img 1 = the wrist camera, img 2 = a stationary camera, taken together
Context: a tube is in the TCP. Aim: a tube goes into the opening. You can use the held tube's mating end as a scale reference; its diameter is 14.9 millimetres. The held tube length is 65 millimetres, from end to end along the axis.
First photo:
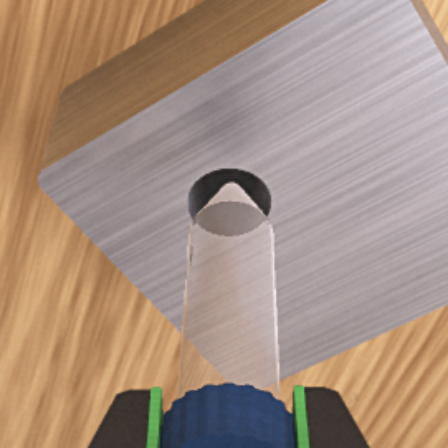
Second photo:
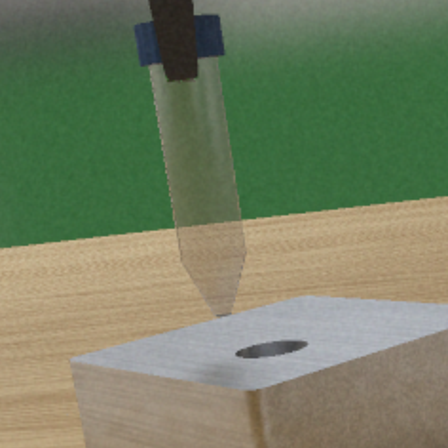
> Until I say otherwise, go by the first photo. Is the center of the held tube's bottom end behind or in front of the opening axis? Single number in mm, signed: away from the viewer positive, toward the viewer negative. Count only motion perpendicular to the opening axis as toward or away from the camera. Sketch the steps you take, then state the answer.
The first photo: leading end at (231, 190), opening at (229, 203)
The second photo: leading end at (223, 315), opening at (271, 348)
Let g be the gap along the axis, d the offset away from the first photo's camera, and s the offset to the right in the first photo
s ≈ 0.5 mm
In the first photo it looks -2.3 mm out along the axis: 0.59 g + 0.8 d = -2.3
In the second photo it looks 9.2 mm out along the axis: 0.98 g + 0.01 d + 0.2 s = 9.2
Solving: g = 9.4 mm, d = -9.8 mm
So: -9.8

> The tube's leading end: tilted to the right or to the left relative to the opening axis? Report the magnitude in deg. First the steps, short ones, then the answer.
Leading end at (231, 190)
50 mm back along its center line: (228, 391)
If it were straight, that would be at (235, 391)
The difference has a component of 6.3 px to the left
At about 6.87 px/mm, that's 6.3 / 6.87 = 0.9 mm
Its tail end leans asin(0.9 / 50) = 1° that way, so its leading end points to the right
So: Right, 1 degree

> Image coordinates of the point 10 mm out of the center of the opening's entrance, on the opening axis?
(229, 233)

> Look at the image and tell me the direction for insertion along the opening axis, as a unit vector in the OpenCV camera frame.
[-0.02, -0.60, 0.80]

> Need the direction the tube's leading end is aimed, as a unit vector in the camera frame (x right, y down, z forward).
[0.00, -0.60, 0.80]

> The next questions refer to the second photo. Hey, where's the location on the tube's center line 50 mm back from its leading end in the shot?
(187, 92)

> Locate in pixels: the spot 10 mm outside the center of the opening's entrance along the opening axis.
(265, 306)

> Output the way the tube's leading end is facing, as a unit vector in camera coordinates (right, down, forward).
[0.13, 0.96, 0.24]

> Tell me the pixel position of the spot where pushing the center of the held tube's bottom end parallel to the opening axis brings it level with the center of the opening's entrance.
(229, 355)

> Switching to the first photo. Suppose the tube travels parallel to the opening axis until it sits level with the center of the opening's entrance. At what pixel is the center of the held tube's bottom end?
(231, 162)
